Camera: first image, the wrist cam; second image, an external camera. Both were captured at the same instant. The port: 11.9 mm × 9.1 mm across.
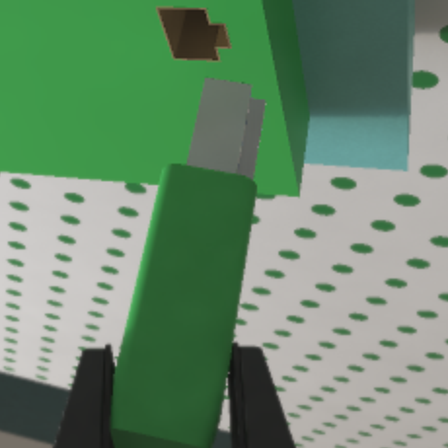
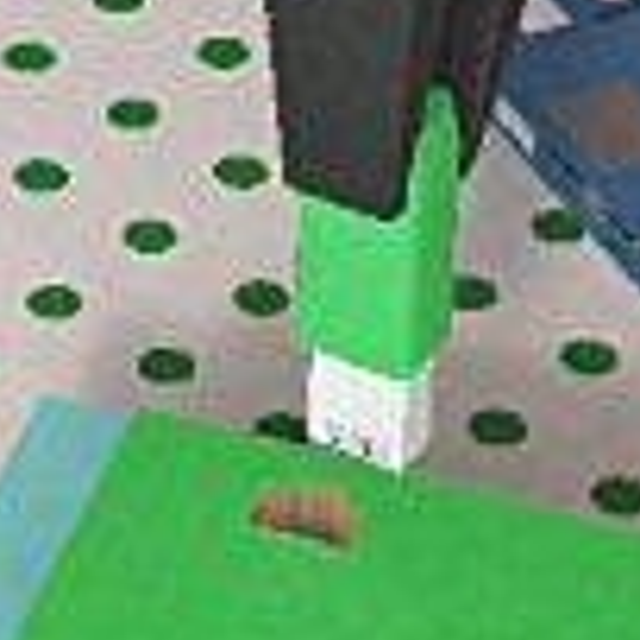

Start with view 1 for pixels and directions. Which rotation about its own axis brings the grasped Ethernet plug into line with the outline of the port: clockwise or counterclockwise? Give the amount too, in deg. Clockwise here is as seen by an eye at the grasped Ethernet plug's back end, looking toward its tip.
counterclockwise, 11°
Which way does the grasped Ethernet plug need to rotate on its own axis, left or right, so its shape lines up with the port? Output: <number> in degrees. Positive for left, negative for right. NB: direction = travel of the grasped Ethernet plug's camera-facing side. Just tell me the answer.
11
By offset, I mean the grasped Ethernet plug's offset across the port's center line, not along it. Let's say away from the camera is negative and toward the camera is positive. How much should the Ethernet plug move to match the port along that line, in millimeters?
+3.4 mm
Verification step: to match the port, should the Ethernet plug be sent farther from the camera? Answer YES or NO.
NO
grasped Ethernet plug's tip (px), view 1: (227, 102)
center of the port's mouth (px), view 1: (189, 34)
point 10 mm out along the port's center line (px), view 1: (175, 90)
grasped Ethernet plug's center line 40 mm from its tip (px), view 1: (172, 381)
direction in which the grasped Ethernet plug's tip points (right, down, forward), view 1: [0.21, -0.79, 0.58]
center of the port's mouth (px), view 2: (305, 516)
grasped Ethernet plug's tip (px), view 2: (369, 440)
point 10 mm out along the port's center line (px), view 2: (307, 448)
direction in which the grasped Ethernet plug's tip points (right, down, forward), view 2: [0.06, 0.87, 0.49]
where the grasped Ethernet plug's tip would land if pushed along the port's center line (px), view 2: (367, 494)
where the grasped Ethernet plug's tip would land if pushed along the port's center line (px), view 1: (235, 58)
